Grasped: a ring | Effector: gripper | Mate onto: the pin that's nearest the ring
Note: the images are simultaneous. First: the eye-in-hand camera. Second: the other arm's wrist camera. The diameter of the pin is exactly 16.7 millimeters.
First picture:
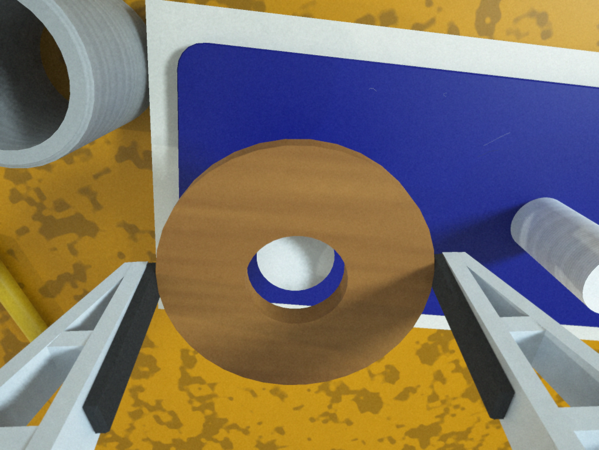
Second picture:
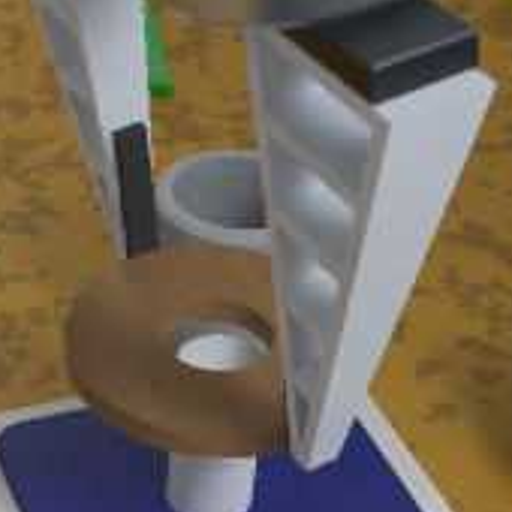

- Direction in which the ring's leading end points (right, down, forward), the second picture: [0.03, 0.72, 0.69]
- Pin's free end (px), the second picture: [221, 362]
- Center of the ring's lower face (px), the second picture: [215, 356]
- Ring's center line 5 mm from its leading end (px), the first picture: [296, 281]
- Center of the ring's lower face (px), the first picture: [295, 268]
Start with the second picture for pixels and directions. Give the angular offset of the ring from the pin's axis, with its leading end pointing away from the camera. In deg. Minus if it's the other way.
+1
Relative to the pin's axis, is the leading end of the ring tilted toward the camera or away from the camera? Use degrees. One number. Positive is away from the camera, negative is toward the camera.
+1
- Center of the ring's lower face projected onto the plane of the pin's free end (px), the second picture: [214, 364]
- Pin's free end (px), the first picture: [295, 257]
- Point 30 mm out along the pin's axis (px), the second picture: [233, 227]
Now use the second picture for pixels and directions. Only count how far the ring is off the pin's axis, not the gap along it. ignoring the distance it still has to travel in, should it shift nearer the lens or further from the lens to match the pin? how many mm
further from the lens, 0.8 mm
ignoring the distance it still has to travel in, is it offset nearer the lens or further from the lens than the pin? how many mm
nearer the lens, 0.8 mm
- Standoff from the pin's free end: 2.0 mm
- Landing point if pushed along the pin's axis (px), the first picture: [295, 264]
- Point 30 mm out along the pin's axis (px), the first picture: [298, 355]
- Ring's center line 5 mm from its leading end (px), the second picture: [217, 335]
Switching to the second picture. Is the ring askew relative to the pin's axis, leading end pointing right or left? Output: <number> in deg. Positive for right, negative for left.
0
